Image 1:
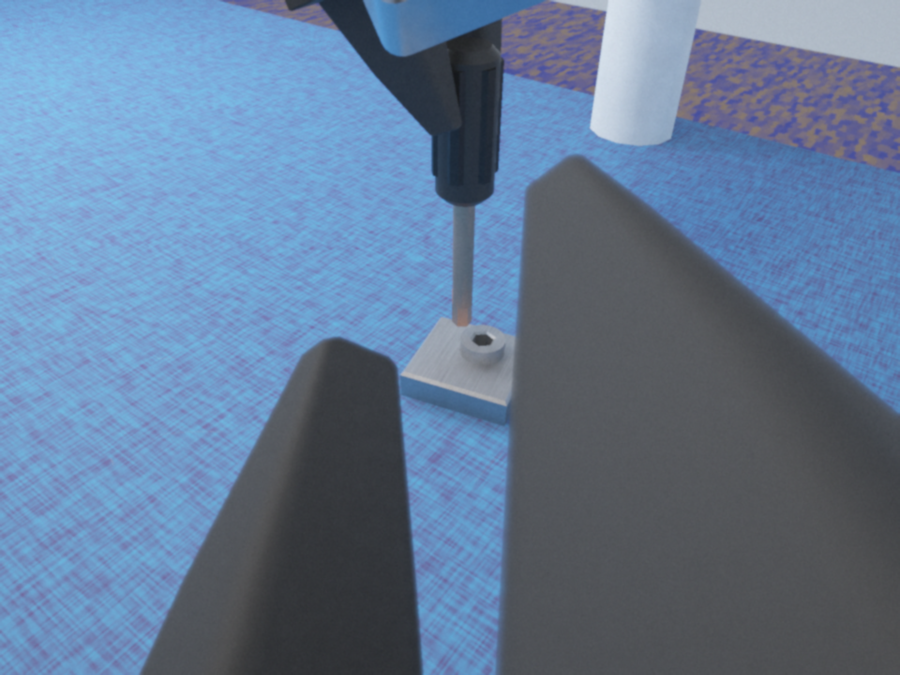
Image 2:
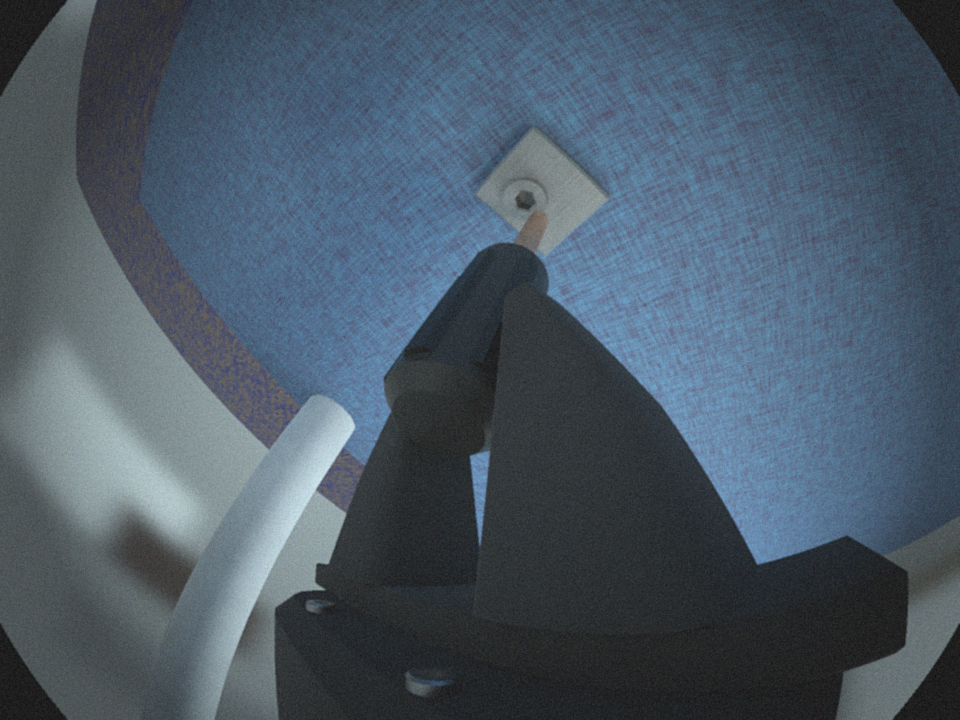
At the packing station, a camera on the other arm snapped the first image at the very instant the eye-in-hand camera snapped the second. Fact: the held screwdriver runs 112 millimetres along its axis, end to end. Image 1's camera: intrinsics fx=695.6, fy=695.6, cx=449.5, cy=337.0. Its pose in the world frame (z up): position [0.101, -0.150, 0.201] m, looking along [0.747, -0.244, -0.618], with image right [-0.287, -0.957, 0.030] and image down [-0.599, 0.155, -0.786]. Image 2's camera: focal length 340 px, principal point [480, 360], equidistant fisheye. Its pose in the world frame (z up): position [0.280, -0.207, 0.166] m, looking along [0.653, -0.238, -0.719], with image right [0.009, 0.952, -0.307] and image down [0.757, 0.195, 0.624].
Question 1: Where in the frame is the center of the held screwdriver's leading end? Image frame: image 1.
[461, 322]
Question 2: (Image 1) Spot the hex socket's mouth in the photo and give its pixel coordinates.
[482, 338]
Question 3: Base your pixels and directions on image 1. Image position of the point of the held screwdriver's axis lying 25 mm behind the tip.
[462, 272]
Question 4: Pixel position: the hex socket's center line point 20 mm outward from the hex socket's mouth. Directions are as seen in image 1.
[485, 299]
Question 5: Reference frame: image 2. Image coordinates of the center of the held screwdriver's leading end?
[539, 218]
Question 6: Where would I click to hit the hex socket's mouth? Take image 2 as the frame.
[524, 201]
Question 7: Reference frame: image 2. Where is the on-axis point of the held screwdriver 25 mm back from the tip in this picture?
[530, 237]
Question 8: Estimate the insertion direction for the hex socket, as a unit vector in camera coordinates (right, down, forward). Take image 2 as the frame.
[0.31, -0.62, 0.72]
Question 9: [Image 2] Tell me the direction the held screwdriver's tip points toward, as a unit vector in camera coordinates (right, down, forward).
[0.28, -0.62, 0.73]
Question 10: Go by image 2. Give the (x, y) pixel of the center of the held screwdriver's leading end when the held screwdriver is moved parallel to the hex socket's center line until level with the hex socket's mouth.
[541, 215]
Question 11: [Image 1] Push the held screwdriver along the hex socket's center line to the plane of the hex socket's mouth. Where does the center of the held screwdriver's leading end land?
[461, 333]
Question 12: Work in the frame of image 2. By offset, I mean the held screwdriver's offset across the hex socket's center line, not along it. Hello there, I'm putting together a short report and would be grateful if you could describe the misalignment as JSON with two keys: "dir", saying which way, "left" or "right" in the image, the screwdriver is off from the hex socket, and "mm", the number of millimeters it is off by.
{"dir": "right", "mm": 7.9}
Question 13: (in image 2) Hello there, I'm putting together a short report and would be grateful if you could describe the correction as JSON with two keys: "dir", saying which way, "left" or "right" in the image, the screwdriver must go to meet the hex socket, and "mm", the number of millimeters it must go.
{"dir": "left", "mm": 7.9}
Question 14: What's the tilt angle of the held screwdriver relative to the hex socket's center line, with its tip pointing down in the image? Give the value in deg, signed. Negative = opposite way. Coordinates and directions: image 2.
0
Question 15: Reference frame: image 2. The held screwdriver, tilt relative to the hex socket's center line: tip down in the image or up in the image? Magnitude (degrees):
0 degrees
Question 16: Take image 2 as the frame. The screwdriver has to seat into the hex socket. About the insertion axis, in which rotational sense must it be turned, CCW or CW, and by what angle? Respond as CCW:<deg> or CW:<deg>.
CCW:6
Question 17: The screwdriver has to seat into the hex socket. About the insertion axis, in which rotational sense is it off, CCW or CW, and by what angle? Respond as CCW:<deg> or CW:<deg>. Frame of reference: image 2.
CW:6
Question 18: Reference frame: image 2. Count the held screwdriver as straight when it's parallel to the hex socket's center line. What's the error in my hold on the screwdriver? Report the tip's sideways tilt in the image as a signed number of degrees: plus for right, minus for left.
-2°
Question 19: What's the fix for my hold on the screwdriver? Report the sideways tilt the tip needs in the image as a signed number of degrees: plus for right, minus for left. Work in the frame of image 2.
2°
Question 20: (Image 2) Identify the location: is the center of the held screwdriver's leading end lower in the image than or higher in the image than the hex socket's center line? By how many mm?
Lower, 5.7 mm
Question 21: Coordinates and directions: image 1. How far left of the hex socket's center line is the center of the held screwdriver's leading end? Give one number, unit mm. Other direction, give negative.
9.3
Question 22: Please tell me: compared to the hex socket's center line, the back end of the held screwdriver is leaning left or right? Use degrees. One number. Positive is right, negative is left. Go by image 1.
-1
